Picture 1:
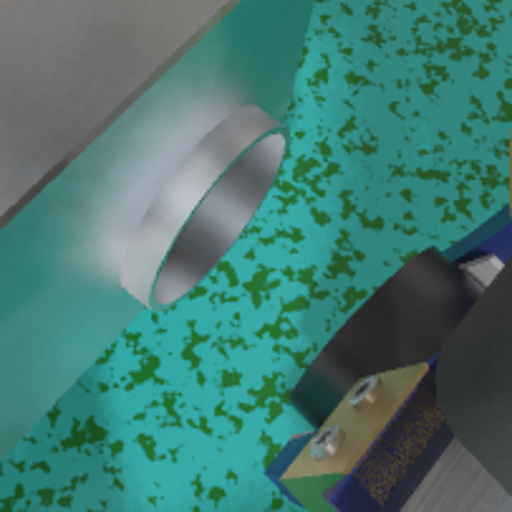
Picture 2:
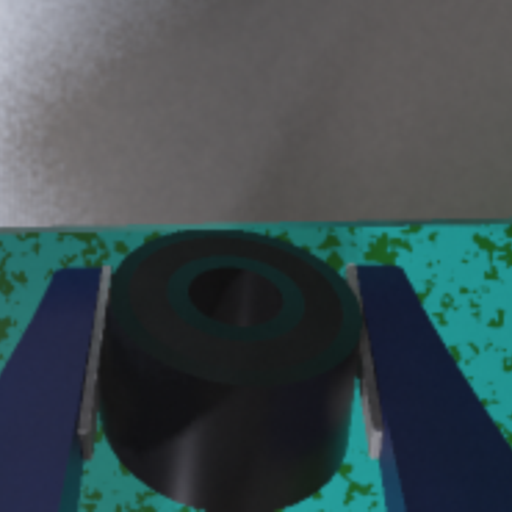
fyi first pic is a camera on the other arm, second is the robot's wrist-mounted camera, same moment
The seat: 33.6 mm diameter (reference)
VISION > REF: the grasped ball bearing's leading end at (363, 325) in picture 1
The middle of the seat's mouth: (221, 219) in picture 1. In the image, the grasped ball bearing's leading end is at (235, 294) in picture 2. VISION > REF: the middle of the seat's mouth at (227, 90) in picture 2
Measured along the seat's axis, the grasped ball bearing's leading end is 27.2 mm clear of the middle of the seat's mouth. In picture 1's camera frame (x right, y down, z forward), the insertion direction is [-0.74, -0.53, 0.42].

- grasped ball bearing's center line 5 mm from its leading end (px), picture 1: (388, 349)
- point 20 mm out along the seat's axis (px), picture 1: (323, 297)
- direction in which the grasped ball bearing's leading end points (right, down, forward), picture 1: [-0.66, -0.61, 0.44]
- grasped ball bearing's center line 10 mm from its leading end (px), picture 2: (228, 368)
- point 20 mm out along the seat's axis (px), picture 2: (229, 244)
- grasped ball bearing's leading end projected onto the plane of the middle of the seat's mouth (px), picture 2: (233, 88)
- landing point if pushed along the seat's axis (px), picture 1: (223, 219)
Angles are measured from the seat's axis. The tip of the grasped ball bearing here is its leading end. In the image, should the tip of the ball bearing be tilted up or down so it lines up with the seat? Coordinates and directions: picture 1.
down
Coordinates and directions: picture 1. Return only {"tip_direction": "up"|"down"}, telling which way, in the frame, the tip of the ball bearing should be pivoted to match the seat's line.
{"tip_direction": "down"}
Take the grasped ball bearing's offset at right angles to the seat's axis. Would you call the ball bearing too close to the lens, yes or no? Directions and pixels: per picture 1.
No
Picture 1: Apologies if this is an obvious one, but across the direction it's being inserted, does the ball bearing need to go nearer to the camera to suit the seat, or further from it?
nearer
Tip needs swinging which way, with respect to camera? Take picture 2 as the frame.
Away from the camera.
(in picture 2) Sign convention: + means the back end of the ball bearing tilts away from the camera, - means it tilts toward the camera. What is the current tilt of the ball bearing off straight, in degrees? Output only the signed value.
+2
